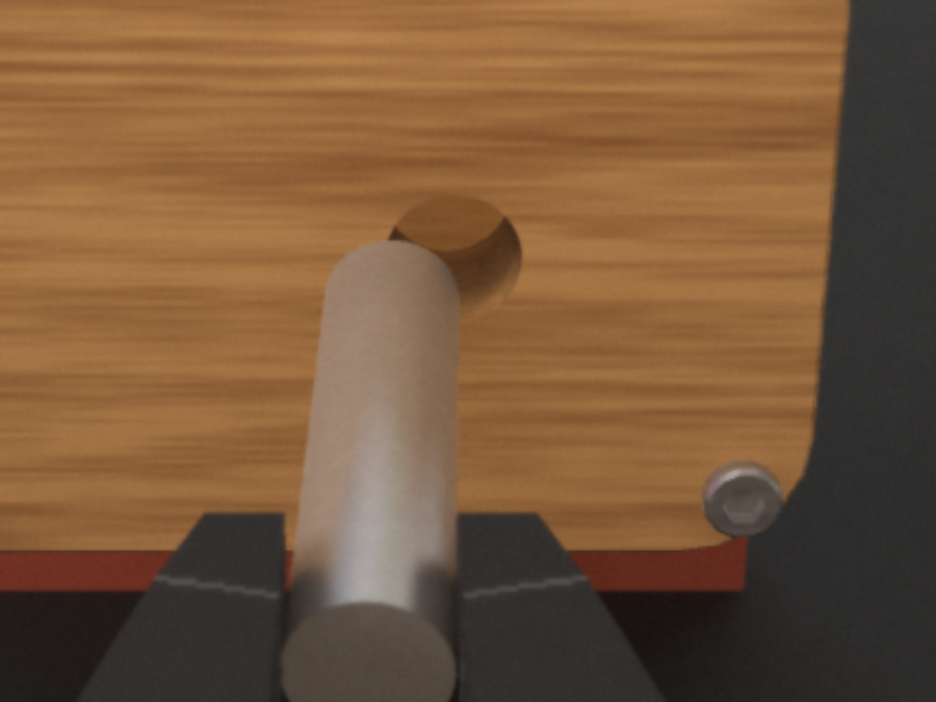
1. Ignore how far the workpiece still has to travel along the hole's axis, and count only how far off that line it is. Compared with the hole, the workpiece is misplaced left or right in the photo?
Left
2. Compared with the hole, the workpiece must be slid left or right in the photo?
Right
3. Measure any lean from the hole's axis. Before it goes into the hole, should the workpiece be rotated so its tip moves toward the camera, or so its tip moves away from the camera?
It should be rotated so its tip moves away from the camera.
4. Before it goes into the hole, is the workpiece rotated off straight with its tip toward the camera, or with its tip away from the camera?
It's rotated with its tip toward the camera.
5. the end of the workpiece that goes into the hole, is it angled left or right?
right
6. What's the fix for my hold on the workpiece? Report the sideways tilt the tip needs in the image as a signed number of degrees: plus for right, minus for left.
-3°
